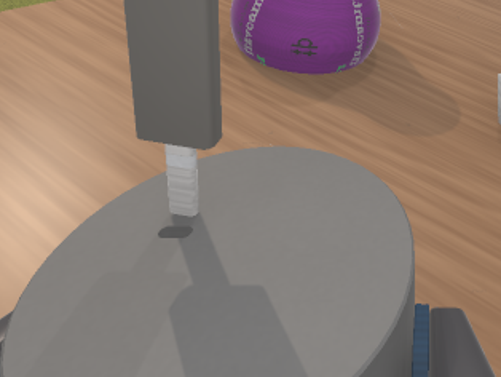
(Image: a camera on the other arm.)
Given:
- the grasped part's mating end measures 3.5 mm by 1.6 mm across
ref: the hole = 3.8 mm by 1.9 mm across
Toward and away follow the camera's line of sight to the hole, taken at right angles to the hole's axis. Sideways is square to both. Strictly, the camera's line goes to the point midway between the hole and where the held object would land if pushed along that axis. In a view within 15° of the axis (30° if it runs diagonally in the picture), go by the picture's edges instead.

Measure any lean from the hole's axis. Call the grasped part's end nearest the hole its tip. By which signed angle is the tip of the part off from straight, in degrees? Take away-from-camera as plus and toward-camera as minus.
+3.5°
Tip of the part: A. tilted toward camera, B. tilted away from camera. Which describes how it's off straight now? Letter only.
B
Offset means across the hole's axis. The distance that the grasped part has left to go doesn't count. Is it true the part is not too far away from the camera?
No
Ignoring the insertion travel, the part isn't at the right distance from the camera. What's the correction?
Bring it closer to the camera.
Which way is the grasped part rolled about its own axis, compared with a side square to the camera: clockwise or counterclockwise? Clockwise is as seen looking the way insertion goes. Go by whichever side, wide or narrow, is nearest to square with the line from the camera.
clockwise
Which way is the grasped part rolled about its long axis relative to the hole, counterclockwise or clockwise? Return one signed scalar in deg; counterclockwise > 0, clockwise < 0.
-5.6
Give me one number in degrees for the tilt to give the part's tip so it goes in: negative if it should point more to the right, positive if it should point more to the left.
-4.7°
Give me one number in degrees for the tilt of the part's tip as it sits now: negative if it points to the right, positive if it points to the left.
+4.7°
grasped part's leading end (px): [184, 210]
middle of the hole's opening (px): [175, 231]
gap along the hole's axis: 0.03 cm
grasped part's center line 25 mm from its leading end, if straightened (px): [150, 19]
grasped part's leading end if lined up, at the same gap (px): [175, 229]
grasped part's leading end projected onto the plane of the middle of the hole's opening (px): [185, 212]
